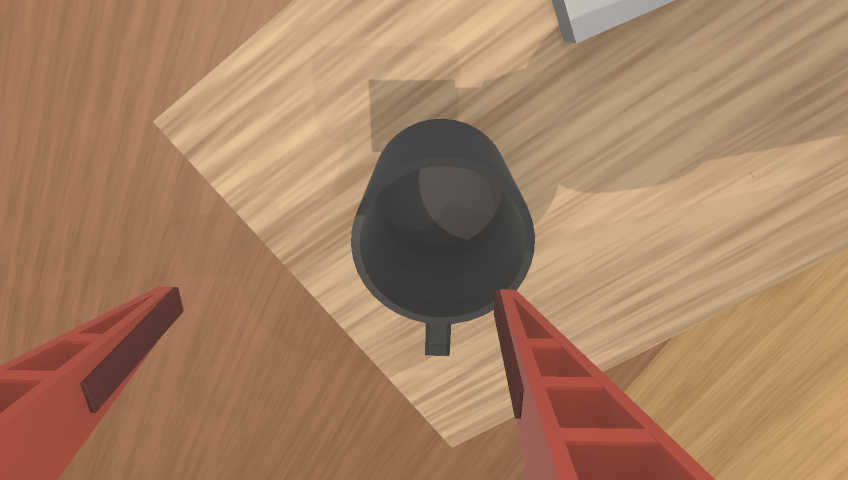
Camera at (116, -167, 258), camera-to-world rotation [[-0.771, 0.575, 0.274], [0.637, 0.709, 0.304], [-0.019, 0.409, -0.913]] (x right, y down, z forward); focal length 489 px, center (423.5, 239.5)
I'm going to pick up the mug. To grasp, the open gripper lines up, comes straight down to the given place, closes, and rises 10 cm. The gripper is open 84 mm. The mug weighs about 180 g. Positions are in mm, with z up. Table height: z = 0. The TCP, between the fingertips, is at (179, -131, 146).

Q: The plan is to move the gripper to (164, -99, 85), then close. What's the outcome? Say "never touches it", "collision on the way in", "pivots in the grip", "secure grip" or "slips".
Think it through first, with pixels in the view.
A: Open fingertips: (343, 254) and (557, 255)
Their height above the table: 85 mm
Way in: clear.
Between the pads: nothing. They close 7 mm short of it.
Answer: never touches it

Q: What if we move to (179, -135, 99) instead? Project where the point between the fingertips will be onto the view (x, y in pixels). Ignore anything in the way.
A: (353, 223)

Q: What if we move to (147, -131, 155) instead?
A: (426, 248)

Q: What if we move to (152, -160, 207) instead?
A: (240, 286)

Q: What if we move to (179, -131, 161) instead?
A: (325, 333)
